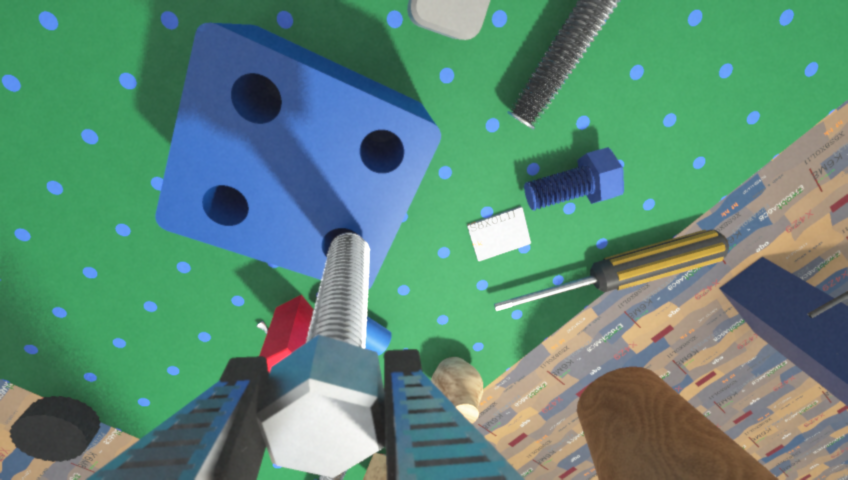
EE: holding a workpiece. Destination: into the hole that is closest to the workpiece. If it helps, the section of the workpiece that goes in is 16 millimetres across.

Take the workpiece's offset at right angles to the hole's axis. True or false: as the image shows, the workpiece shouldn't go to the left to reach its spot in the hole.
False
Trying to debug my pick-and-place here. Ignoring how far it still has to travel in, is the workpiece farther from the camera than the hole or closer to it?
Closer
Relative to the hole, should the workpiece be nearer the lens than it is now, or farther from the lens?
Farther
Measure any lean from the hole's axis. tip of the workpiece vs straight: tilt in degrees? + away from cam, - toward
+2°
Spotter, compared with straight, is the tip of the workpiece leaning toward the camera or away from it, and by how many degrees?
Away from the camera, 2°
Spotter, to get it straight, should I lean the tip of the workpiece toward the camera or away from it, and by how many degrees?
Toward the camera, 2°
